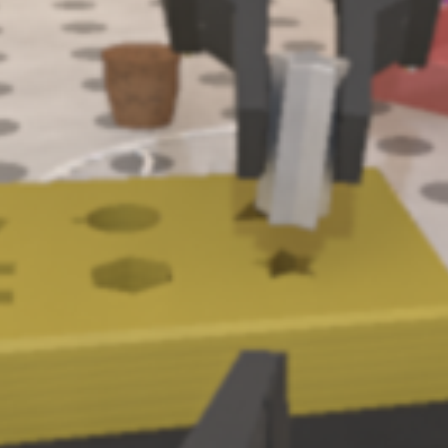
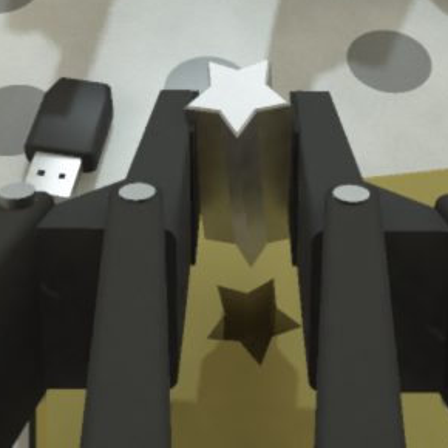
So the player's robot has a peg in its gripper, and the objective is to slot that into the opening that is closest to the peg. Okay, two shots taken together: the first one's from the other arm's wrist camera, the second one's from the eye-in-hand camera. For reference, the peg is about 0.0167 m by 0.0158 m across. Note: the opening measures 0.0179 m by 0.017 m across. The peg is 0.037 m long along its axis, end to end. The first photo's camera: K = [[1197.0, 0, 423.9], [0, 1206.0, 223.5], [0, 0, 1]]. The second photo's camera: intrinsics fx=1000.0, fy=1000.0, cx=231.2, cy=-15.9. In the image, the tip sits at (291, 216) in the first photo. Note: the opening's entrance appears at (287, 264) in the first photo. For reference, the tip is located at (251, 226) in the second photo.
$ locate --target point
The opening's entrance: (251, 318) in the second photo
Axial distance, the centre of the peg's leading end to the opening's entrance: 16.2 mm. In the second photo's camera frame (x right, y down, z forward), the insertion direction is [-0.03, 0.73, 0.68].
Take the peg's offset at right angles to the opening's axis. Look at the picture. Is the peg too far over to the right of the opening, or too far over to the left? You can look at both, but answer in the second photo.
left
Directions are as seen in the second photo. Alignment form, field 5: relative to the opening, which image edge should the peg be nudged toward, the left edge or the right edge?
Right edge
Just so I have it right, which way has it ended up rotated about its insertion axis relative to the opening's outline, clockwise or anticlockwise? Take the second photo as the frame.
Clockwise
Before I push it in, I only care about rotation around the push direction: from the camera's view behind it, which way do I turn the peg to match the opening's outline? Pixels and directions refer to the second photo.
Counterclockwise
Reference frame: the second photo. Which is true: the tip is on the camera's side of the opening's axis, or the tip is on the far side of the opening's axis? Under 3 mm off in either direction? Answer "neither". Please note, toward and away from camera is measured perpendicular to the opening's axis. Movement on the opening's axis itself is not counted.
far side
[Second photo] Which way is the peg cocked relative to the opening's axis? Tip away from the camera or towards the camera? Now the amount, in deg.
0.6 degrees away
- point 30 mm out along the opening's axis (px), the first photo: (288, 146)
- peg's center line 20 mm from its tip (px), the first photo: (302, 134)
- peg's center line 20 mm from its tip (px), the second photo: (244, 159)
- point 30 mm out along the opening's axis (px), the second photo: (260, 227)
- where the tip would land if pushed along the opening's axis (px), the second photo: (247, 273)
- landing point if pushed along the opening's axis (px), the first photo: (290, 280)
